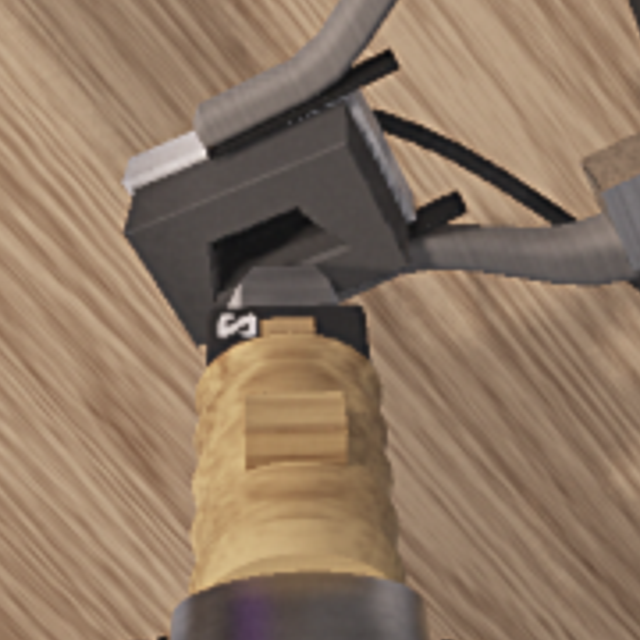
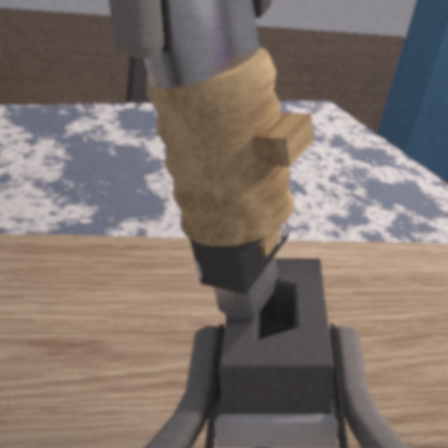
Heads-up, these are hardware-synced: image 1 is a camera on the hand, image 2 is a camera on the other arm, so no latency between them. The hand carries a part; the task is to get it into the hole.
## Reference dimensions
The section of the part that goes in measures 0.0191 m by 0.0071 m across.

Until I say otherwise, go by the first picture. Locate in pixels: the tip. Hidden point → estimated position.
(283,278)

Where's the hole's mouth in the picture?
(267,250)

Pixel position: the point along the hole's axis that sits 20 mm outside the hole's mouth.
(262,327)

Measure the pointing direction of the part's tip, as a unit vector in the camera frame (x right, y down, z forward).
[-0.06, -0.61, 0.79]

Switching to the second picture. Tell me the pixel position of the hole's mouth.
(276,304)

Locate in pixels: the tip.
(255,302)

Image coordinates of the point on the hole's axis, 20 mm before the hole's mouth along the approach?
(276,234)

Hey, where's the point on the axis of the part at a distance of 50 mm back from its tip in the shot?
(217,109)

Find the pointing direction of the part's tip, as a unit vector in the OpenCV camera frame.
[0.14, 0.91, 0.40]

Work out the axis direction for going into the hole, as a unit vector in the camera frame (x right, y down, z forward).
[0.00, 0.91, 0.40]

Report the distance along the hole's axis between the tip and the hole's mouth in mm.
0.9 mm

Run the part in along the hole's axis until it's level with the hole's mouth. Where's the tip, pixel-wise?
(255,305)

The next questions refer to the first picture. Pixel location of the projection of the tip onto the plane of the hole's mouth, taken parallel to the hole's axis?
(283,275)

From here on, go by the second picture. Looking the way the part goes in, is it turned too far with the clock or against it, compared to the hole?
With it

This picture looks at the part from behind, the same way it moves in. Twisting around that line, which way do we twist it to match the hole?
Counterclockwise.

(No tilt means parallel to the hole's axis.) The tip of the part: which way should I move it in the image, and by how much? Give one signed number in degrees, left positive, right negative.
8°

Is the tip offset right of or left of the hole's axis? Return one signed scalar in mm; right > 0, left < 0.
-5.2

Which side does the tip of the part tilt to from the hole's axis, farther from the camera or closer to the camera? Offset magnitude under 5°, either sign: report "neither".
neither

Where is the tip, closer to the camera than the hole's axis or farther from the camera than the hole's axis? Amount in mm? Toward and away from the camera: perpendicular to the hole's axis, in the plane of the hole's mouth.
Closer, 0.1 mm

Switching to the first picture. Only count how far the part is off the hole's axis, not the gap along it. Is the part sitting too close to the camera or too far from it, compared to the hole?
Too far
